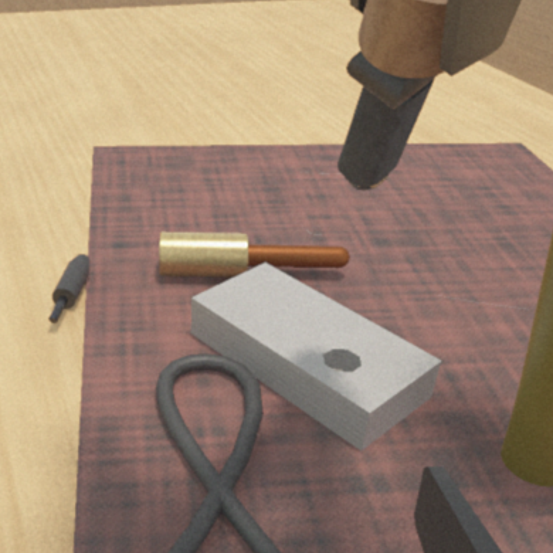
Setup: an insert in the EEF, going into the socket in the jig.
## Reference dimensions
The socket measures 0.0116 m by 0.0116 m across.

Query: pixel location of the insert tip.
[360, 183]
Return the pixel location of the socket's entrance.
[342, 359]
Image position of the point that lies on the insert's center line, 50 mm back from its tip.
[416, 35]
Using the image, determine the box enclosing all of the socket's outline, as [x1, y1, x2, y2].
[323, 348, 361, 371]
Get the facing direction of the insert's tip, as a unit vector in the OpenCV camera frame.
[-0.05, 0.46, 0.88]
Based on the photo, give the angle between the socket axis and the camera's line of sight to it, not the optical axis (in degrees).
53°
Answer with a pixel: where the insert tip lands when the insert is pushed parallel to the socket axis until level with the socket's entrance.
[331, 353]
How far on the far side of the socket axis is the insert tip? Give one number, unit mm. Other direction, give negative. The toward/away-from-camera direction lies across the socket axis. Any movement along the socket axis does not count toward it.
2.4
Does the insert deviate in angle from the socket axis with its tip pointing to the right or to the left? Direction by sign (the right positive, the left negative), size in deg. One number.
-8
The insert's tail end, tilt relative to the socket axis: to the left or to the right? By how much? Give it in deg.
right, 8°
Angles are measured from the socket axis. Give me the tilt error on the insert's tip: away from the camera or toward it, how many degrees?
Away from the camera, 26°
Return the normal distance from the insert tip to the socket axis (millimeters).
4.3 mm
